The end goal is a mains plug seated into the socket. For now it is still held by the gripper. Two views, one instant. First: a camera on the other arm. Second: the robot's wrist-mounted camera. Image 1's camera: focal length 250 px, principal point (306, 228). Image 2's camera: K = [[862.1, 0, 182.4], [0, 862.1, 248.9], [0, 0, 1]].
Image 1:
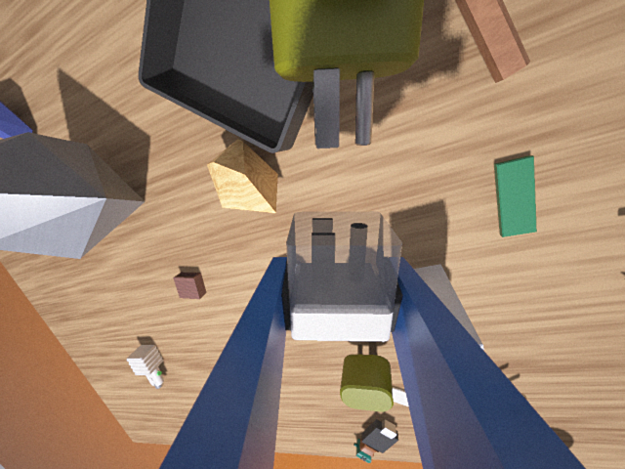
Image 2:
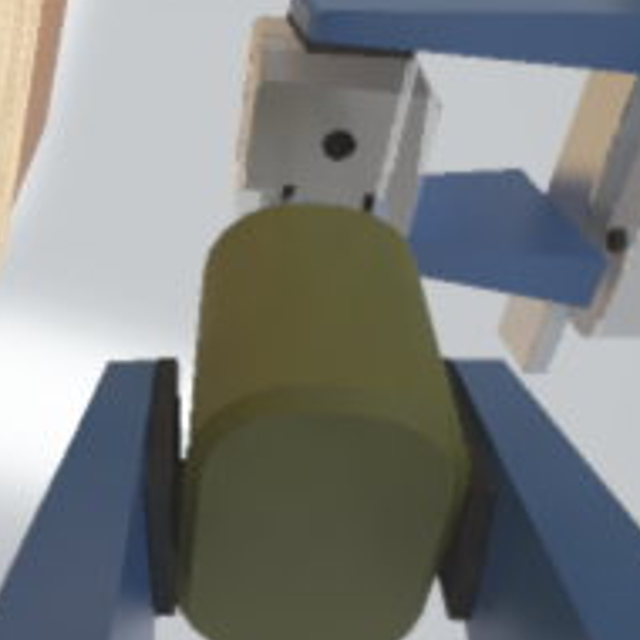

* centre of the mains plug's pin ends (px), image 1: (343, 146)
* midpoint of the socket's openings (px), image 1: (339, 225)
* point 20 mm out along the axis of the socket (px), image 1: (341, 157)
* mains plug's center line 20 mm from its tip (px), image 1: (343, 67)
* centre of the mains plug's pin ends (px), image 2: (293, 245)
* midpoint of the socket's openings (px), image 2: (332, 179)
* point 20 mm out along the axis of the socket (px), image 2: (345, 247)
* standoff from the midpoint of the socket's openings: 0.023 m
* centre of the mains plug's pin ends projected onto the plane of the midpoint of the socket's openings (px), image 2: (285, 168)
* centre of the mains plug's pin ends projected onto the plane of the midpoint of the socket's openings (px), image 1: (341, 217)
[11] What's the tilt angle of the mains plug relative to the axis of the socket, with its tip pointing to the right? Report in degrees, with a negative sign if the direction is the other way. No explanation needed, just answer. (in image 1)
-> 2
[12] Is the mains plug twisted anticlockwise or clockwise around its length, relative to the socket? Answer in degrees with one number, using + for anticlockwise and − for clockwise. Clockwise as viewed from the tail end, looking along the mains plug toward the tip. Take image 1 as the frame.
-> 2
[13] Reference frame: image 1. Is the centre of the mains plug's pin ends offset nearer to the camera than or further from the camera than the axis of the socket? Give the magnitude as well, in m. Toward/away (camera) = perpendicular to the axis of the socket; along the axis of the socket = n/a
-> further, 0.007 m
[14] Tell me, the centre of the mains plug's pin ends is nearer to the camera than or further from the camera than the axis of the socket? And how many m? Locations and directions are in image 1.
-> further, 0.007 m
